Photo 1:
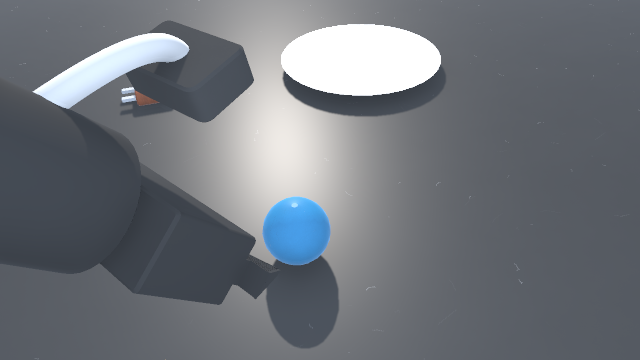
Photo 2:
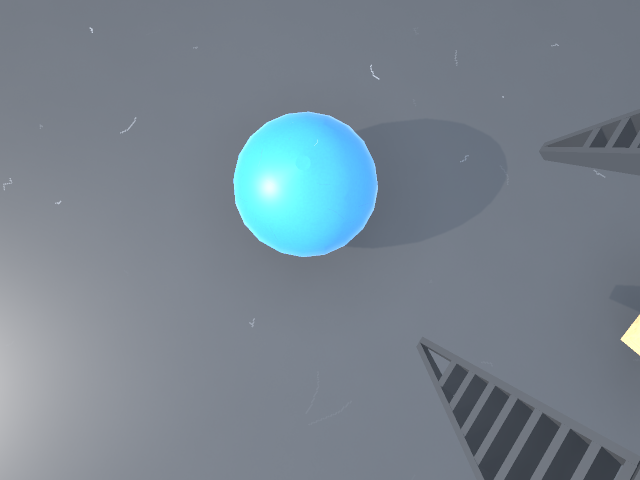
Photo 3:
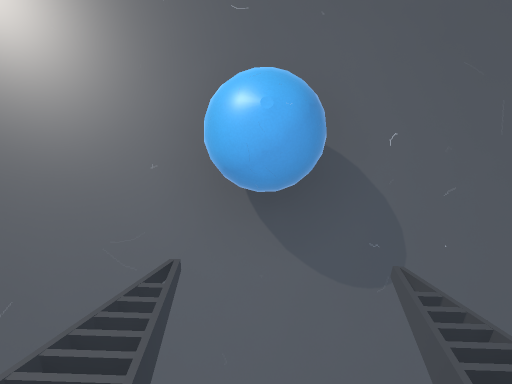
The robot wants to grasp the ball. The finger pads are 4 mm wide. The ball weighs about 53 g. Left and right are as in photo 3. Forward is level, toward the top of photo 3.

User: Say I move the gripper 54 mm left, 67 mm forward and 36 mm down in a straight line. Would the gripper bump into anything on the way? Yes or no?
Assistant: Yes
